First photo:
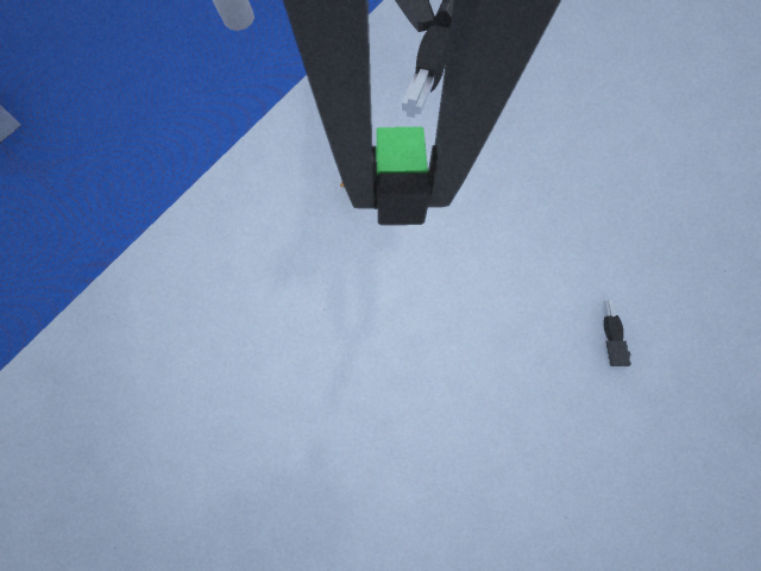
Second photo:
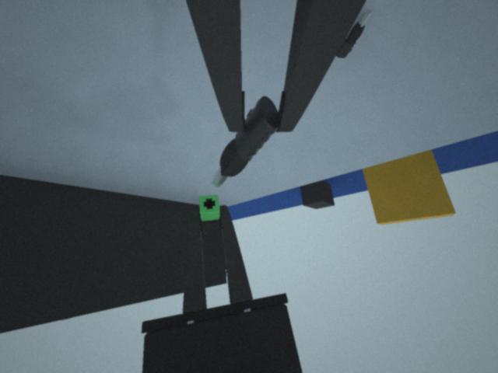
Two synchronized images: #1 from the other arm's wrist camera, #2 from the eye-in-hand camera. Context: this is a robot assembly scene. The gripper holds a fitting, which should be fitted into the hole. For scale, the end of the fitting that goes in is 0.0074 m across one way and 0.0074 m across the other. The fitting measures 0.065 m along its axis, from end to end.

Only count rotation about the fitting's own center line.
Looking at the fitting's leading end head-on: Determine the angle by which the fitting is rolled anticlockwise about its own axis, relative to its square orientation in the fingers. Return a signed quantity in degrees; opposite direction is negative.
-9
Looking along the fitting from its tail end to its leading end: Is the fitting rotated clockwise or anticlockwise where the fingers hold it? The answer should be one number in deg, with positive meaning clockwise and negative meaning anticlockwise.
-9
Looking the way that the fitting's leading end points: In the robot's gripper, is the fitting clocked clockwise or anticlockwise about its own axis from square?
Anticlockwise
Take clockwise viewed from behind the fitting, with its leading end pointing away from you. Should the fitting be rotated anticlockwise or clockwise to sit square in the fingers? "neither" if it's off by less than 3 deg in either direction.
Clockwise
